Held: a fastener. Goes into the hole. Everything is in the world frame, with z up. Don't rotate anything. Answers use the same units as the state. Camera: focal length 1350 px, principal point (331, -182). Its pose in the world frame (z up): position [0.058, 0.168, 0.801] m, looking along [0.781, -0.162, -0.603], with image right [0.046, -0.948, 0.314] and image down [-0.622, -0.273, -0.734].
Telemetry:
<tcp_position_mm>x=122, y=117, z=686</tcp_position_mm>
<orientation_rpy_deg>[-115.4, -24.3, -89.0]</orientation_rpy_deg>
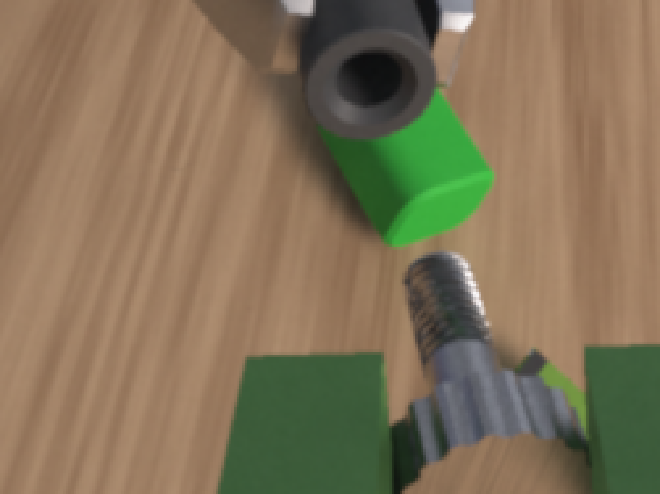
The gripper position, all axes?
x=122, y=117, z=686
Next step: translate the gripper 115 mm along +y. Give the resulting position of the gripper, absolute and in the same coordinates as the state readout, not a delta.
x=122, y=232, z=686
